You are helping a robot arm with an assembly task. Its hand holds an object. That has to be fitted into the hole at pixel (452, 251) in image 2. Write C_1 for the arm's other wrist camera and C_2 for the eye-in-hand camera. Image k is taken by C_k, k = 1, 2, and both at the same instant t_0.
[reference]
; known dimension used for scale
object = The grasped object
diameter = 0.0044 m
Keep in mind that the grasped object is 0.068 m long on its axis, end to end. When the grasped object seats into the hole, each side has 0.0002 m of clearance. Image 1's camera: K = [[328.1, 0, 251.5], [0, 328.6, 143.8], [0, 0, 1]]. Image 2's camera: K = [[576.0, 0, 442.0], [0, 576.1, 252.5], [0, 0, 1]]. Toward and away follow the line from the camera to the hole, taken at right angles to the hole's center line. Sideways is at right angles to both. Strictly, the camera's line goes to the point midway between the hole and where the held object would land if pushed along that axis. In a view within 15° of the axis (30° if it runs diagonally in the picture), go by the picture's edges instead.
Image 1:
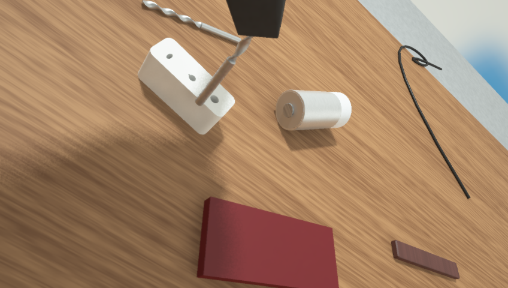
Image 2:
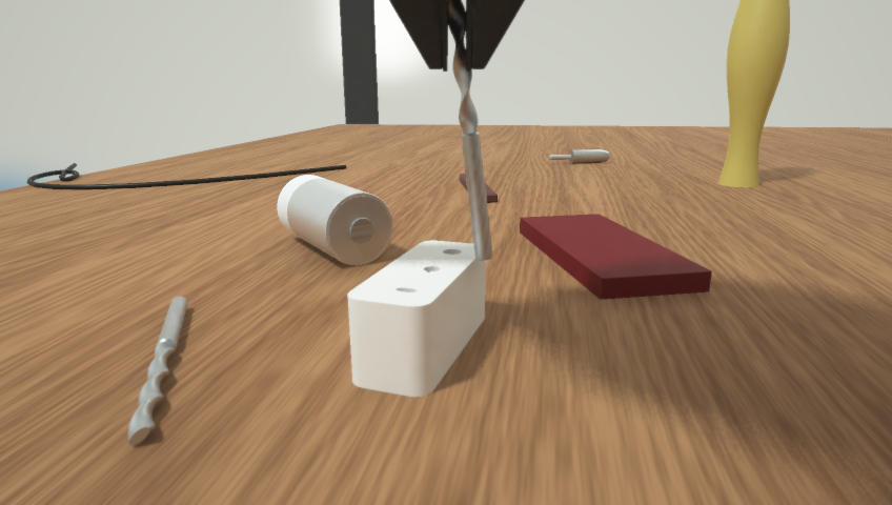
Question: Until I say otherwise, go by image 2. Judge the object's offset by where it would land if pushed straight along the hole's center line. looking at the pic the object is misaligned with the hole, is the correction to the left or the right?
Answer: to the left
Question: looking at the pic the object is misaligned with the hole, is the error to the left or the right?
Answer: to the right
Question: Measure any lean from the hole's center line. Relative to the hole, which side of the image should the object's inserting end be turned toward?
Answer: Left
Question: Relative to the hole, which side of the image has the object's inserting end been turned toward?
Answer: Right
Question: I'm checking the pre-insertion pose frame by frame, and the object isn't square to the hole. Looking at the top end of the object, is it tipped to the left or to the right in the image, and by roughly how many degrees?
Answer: To the left, about 7°
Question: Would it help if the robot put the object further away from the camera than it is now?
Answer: Yes
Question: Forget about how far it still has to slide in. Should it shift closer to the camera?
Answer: No
